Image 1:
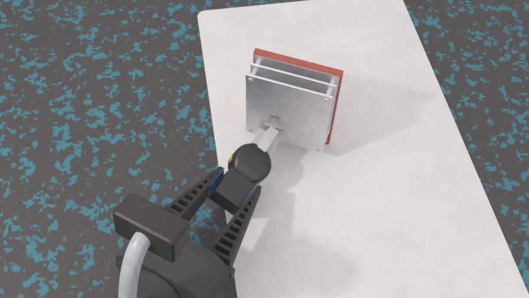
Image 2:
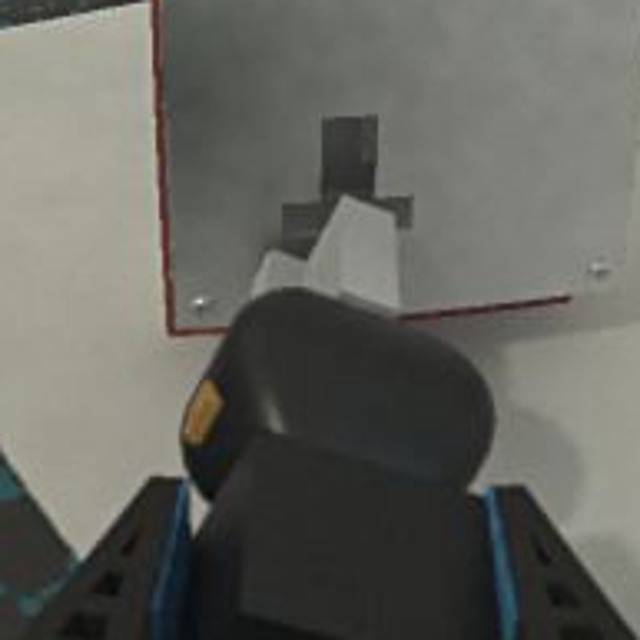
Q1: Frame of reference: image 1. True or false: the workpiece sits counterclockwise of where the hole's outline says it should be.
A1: False.
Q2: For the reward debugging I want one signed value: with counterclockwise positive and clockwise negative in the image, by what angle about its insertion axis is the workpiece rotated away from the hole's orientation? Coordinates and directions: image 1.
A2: -23°
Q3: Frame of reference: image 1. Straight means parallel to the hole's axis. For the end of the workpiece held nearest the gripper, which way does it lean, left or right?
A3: left
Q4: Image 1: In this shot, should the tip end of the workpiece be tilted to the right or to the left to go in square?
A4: It should be tilted to the left.
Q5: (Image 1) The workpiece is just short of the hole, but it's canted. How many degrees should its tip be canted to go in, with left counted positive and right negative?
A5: +10°
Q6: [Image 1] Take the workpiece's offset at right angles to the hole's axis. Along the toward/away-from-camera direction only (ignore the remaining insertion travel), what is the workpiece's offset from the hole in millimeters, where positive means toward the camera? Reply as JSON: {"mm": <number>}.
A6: {"mm": -13}
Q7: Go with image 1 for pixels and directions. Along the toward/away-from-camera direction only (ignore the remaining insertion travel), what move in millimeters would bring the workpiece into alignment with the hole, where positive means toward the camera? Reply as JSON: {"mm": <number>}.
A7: {"mm": 13}
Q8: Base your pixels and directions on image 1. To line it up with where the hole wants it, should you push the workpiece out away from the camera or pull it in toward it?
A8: Pull in
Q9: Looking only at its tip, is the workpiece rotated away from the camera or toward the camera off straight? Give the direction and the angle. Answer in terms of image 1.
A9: Toward the camera, 4°
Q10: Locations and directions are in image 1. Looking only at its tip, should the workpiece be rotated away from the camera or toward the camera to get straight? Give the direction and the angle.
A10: Away from the camera, 4°
